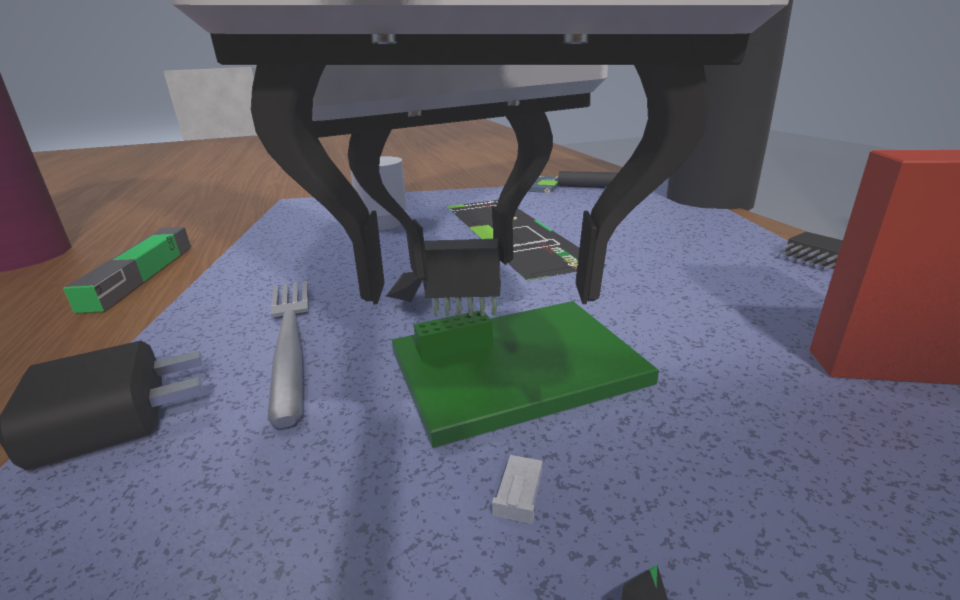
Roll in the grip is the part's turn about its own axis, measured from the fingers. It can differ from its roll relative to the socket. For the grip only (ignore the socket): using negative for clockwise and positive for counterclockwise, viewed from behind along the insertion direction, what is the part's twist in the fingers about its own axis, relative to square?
-24°
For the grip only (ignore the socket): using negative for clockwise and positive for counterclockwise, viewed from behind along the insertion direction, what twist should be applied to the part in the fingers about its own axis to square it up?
24°
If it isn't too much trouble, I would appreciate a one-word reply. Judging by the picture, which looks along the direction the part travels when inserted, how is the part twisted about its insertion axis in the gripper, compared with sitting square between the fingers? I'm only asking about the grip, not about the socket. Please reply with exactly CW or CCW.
CW
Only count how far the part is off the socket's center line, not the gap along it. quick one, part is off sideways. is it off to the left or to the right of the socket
to the right
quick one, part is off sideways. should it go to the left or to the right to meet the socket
to the left
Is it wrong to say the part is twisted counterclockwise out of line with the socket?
Yes
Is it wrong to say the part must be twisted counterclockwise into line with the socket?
No
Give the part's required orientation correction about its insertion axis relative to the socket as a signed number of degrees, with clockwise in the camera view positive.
-24°
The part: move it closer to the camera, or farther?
Closer
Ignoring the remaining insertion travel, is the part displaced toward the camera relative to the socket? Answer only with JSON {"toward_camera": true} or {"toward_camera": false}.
{"toward_camera": false}
